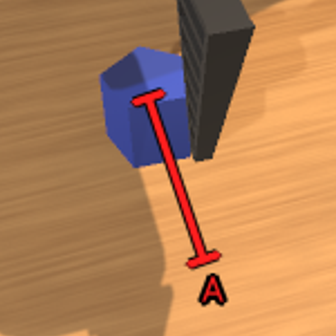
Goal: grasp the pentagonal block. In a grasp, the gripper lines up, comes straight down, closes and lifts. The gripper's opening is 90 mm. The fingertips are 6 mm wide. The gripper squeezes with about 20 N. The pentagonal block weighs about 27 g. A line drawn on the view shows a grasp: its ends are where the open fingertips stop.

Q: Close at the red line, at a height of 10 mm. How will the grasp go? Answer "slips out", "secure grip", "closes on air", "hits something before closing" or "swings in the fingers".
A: hits something before closing
